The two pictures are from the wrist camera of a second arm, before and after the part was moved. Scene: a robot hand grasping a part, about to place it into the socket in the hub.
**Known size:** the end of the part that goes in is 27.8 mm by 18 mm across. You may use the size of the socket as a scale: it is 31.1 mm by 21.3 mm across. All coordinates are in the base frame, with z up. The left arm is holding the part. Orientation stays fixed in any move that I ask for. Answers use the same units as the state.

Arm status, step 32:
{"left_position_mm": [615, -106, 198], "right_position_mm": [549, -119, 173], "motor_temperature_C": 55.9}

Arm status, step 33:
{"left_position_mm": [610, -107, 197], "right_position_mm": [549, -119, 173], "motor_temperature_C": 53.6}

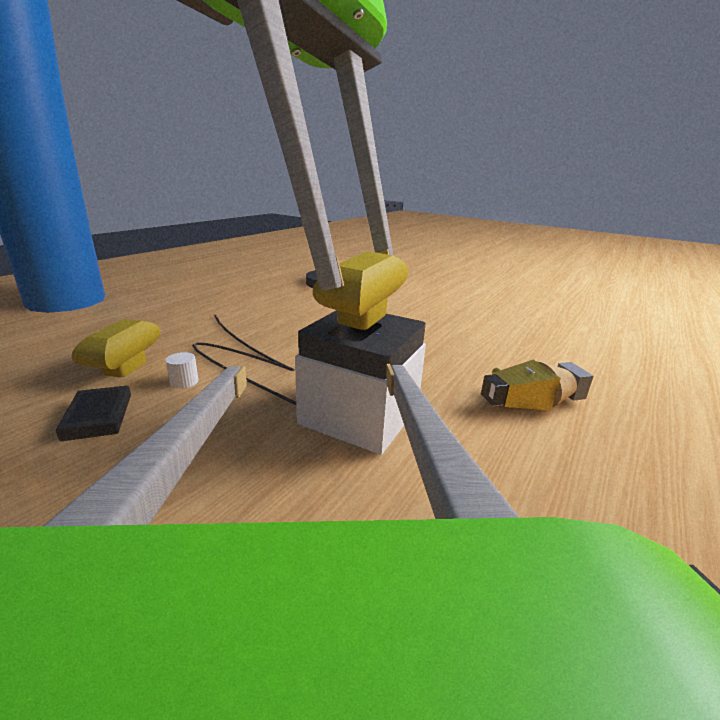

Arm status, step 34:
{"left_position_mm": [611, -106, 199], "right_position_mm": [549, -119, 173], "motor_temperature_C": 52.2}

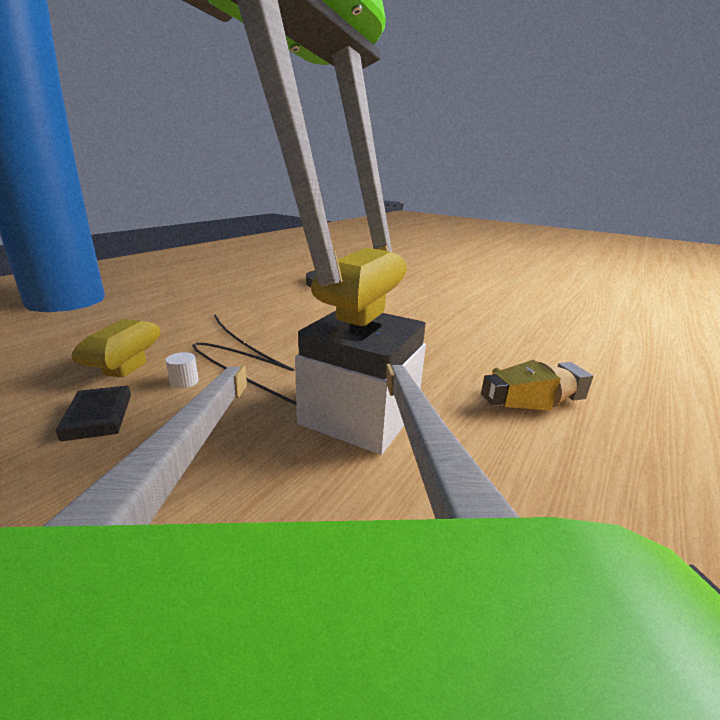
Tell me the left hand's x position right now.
611 mm
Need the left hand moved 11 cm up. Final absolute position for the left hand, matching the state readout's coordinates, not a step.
[611, -106, 309]
